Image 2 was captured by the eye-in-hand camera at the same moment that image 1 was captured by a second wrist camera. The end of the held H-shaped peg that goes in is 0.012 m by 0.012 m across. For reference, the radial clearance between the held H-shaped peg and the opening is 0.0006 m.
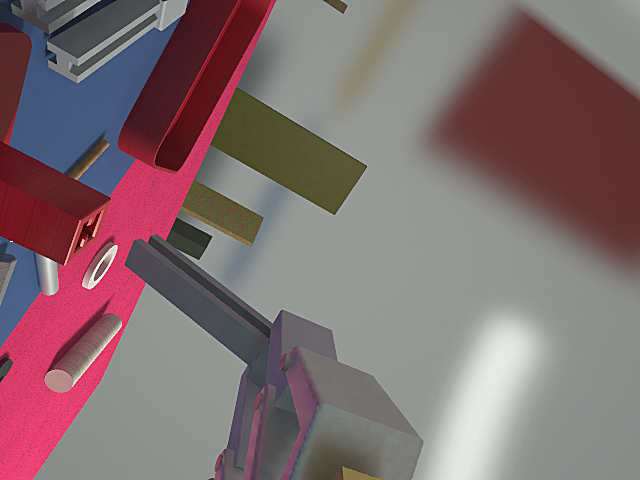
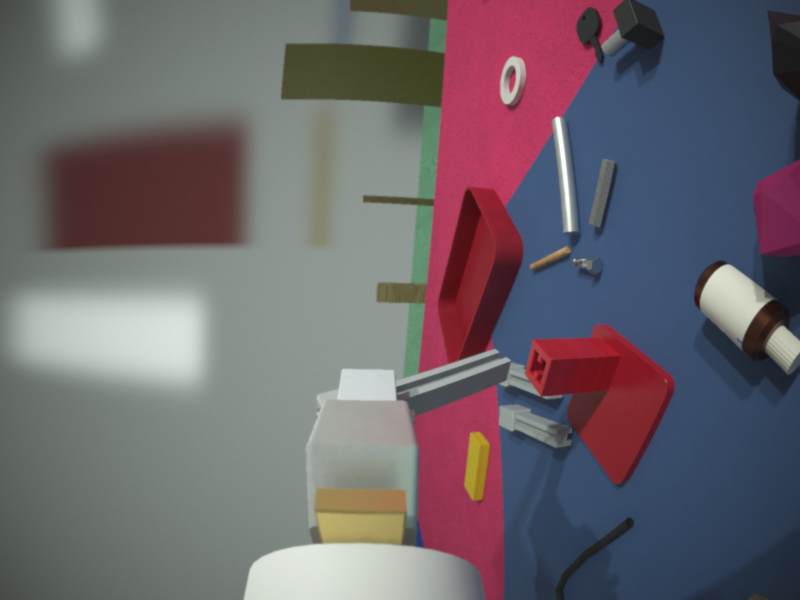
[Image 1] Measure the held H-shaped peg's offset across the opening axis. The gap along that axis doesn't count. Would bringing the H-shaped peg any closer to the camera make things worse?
No
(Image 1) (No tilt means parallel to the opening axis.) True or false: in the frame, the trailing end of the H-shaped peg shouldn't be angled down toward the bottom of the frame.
True
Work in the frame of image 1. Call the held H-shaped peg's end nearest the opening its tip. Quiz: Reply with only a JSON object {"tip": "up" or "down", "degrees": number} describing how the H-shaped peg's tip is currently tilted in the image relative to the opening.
{"tip": "up", "degrees": 11}
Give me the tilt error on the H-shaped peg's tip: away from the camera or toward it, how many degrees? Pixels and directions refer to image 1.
Away from the camera, 20°
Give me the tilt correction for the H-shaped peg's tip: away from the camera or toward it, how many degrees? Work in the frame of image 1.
Toward the camera, 20°
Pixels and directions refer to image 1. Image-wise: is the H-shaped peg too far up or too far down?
Too far up
